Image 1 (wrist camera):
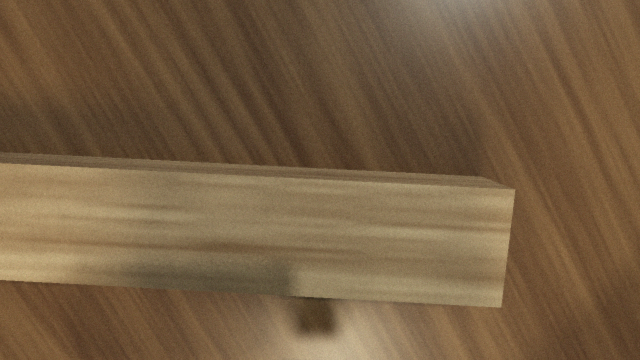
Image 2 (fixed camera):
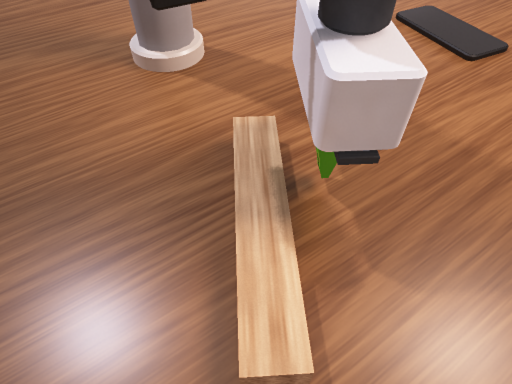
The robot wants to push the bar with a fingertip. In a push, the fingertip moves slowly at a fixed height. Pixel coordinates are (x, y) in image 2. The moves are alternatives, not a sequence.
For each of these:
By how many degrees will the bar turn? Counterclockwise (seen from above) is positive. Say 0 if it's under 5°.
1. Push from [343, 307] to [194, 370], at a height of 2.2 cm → -25
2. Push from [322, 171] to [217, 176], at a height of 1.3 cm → 27
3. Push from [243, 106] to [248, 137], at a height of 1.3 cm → 0
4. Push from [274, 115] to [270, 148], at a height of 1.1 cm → 0
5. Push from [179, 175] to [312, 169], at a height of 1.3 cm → -33
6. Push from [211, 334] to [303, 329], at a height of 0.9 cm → 20
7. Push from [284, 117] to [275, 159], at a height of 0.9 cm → 0
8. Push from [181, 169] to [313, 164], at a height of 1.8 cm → -32
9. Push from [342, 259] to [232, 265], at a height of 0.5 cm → -24
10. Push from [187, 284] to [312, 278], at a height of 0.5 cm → 28
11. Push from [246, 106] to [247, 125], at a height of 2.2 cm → 0
